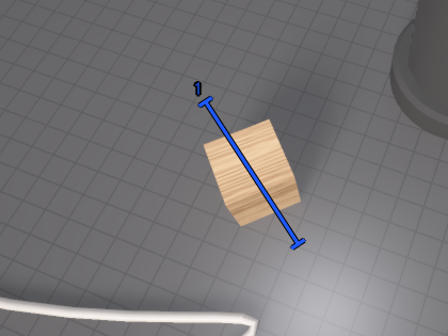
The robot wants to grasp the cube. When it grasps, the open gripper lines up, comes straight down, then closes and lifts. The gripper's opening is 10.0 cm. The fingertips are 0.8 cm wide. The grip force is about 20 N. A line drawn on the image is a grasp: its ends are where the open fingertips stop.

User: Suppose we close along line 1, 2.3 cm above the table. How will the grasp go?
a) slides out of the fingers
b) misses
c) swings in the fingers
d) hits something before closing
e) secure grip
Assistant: e
